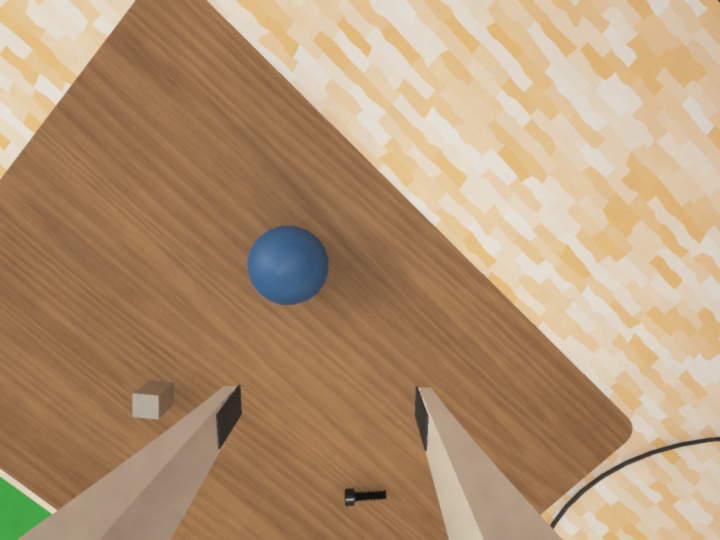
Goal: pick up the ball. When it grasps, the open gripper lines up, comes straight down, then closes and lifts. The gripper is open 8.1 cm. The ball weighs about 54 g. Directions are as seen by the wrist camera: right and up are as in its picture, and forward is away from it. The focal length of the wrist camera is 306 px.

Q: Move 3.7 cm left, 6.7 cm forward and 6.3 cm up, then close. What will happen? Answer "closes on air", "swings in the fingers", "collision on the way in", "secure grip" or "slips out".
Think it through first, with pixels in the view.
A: Open fingertips: (225, 266) and (343, 267)
Their height above the table: 3.3 cm
Way in: clear.
The fingers overlap it by 2.2 cm from their tips.
Width at the pads: 5.3 cm
Once gripped, the pads press on it about 10° from head-on.
Weight: about 54 g
Center of mass: (289, 265), 0.0 cm horizontally from the middle of where it's gripped
The pads can hold that.
Answer: secure grip
